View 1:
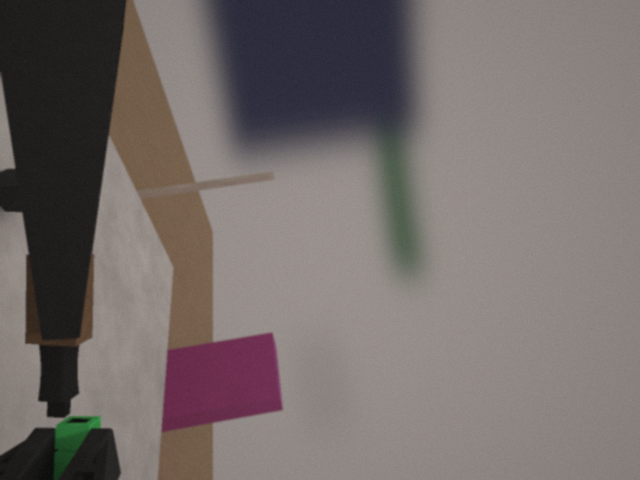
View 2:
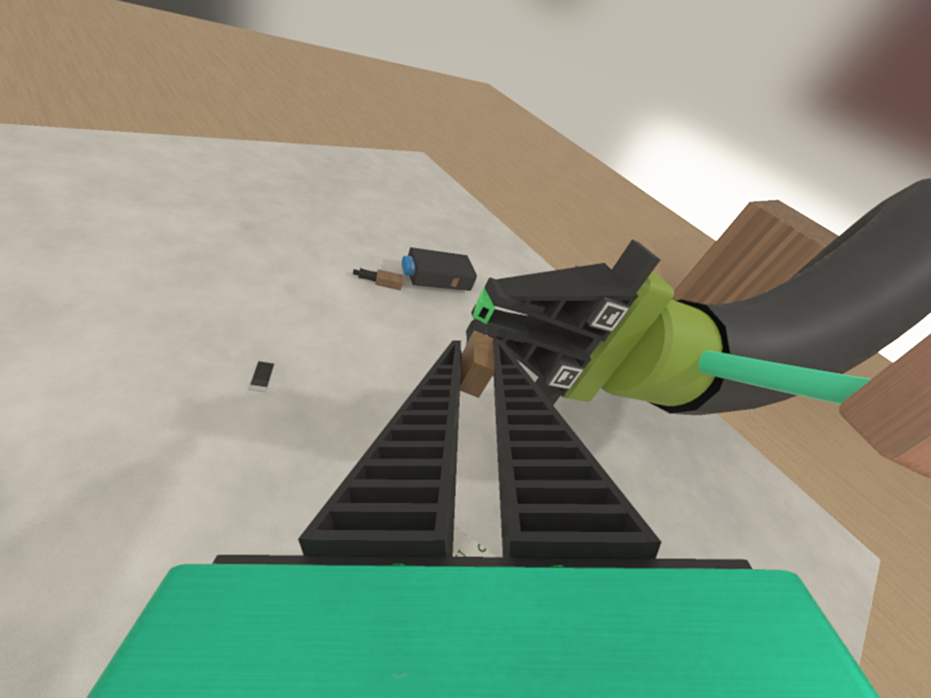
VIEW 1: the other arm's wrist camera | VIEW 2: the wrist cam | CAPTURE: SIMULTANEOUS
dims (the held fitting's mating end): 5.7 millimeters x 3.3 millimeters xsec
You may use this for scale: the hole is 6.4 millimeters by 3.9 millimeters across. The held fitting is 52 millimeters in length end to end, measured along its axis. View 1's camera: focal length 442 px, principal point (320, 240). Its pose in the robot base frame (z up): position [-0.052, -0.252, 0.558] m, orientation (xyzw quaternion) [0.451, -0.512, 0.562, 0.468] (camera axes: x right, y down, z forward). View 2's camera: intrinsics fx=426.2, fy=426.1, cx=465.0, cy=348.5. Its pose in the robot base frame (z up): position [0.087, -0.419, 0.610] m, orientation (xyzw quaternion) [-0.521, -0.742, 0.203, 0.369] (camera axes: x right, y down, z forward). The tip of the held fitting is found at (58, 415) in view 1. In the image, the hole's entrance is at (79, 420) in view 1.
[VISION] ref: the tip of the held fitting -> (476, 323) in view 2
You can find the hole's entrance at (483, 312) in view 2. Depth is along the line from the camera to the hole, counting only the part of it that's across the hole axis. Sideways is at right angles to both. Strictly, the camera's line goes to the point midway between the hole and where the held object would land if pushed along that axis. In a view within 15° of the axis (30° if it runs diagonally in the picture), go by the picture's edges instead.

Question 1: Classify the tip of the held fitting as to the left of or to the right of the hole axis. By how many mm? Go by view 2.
2.5 mm left
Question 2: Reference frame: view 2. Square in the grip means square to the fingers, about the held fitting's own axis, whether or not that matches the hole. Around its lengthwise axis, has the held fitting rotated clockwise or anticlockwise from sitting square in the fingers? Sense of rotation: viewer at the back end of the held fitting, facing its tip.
clockwise
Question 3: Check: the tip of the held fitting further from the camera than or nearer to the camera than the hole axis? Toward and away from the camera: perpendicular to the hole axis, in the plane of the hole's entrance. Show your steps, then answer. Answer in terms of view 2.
View 2: tip at (476, 323), hole at (483, 312)
View 1: tip at (58, 415), hole at (79, 420)
Let g be the gap along the axis, d the offset away from view 2's camera, and s the offset to the right in view 2
s ≈ -2.5 mm
In view 2 it looks 6.3 mm out along the axis: 0.43 g + 0.9 d + 0.01 s = 6.3
In view 1 it looks 2.3 mm out along the axis: 0.95 g + 0.07 d - 0.3 s = 2.3
Solving: g = 1.2 mm, d = 6.5 mm
Final answer: further
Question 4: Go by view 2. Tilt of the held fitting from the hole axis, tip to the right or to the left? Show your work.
Tip at (476, 323)
50 mm back along its center line: (476, 378)
If it were straight, that would be at (464, 377)
The difference has a component of 12.4 px to the right
At about 2.39 px/mm, that's 12.4 / 2.39 = 5.2 mm
Its back end leans asin(5.2 / 50) = 6° that way, so its tip points to the left
Final answer: left
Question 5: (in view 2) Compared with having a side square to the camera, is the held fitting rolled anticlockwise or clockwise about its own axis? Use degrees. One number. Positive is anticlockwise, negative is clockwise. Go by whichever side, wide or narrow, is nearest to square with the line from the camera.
-26
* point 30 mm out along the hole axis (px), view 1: (82, 325)
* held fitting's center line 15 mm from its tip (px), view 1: (59, 369)
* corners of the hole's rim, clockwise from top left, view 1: (65, 422), (72, 418), (92, 418), (86, 422)
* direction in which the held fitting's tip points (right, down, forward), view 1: [-0.05, 1.00, 0.06]
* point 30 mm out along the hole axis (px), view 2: (477, 341)
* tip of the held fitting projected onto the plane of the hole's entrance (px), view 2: (476, 322)
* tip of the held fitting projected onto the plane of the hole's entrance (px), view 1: (58, 419)
